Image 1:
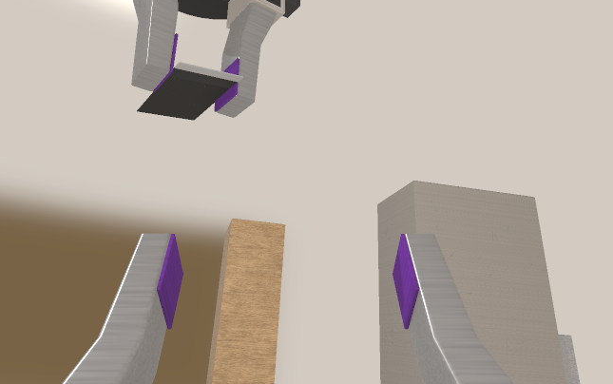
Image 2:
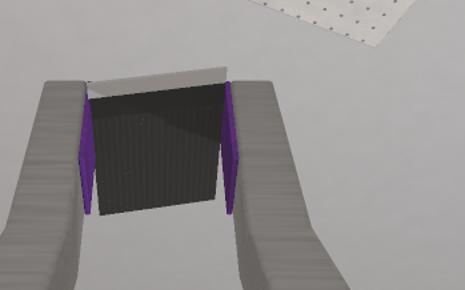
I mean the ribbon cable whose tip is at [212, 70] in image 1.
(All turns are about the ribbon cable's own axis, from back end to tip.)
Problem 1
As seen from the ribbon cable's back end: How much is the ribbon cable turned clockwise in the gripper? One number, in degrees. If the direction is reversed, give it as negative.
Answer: 8.6
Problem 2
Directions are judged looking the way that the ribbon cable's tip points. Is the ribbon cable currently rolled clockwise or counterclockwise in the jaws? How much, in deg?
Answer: 8.6° clockwise
